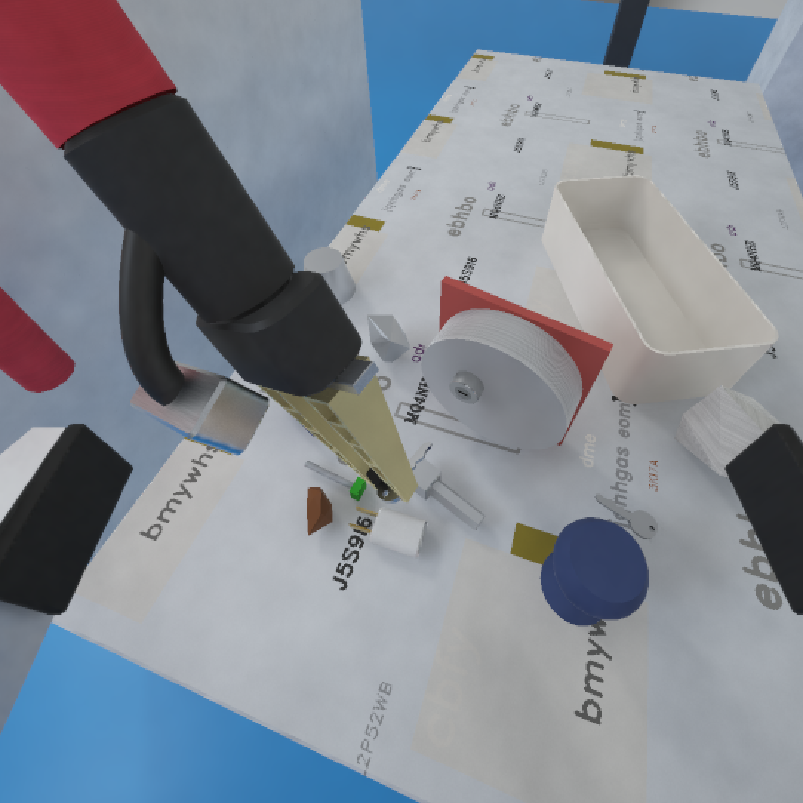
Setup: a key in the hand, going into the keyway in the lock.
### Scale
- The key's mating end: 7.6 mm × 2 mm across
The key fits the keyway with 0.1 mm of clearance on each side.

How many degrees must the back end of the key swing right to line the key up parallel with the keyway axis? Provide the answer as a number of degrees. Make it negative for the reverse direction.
7
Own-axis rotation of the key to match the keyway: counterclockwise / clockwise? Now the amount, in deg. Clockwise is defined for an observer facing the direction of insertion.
Can't tell exactly from this view: somewhere between 78 deg clockwise and 19 deg clockwise. A closer look or another angle would help.
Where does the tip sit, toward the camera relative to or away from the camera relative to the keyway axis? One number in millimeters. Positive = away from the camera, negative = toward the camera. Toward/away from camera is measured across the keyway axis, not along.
0.0
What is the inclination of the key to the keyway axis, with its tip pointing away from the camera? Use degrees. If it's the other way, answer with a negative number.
-2
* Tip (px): [430, 443]
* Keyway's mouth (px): [462, 393]
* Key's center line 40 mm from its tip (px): [390, 490]
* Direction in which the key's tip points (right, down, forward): [0.62, -0.60, 0.51]
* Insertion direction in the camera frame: [0.52, -0.65, 0.56]
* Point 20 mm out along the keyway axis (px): [449, 414]
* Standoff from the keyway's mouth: 45.0 mm
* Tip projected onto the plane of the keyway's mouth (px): [462, 393]
